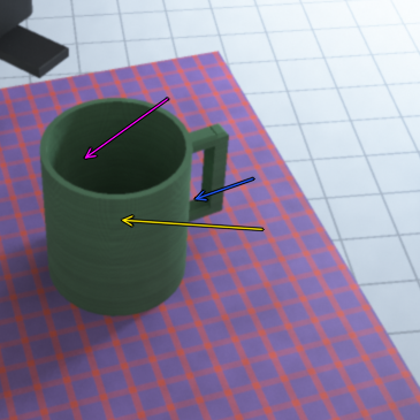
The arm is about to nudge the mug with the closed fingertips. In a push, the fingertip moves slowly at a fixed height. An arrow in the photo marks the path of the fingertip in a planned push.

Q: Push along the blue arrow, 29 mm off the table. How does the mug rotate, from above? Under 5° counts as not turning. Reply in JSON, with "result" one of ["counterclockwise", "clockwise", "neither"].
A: {"result": "neither"}
